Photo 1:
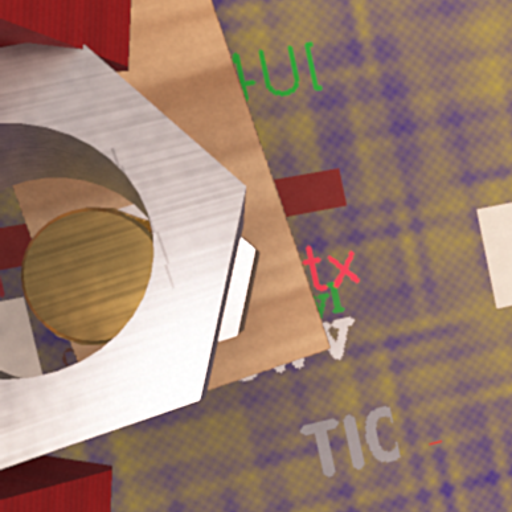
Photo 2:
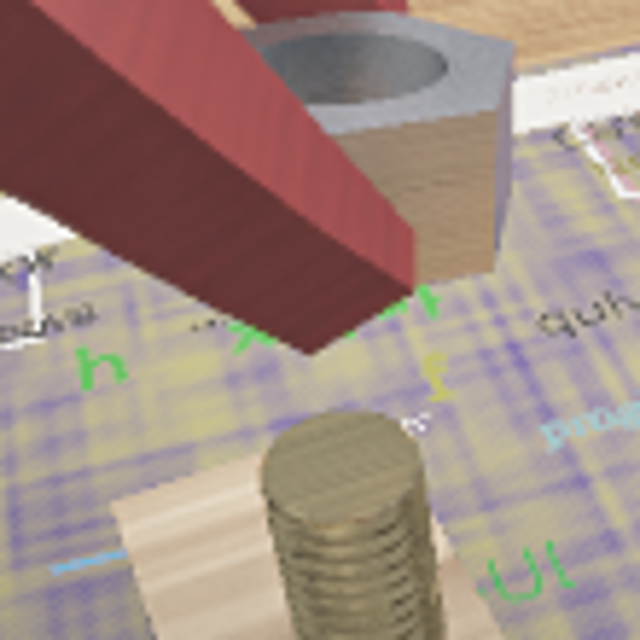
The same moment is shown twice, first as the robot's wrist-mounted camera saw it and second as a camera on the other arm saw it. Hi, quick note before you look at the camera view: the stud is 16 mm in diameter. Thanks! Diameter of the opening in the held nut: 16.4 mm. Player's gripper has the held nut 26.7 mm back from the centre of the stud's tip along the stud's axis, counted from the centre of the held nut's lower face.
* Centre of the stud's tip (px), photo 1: (94, 275)
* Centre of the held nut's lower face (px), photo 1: (59, 278)
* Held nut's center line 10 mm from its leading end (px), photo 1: (28, 258)
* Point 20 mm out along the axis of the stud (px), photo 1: (30, 275)
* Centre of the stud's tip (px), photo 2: (339, 460)
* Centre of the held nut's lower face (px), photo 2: (348, 221)
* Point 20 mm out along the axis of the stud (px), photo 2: (307, 290)
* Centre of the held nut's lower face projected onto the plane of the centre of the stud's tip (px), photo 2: (385, 457)
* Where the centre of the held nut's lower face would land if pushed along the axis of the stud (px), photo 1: (135, 278)
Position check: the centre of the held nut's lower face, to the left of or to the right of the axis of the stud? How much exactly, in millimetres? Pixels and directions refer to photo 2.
4 mm right
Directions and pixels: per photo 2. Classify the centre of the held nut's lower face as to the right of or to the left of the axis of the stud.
Right
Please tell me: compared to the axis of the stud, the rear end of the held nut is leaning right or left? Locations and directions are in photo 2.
Right
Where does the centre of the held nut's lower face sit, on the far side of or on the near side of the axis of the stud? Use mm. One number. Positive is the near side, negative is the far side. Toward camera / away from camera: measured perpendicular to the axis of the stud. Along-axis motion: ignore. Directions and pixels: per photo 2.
1
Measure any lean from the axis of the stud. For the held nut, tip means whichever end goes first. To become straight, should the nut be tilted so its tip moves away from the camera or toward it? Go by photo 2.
It should be tilted so its tip moves away from the camera.
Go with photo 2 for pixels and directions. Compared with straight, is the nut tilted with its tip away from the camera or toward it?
It's tilted with its tip toward the camera.
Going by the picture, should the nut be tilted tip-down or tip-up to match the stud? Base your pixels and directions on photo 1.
tip-up
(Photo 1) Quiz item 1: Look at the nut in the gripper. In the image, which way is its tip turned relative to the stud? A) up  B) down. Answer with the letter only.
B
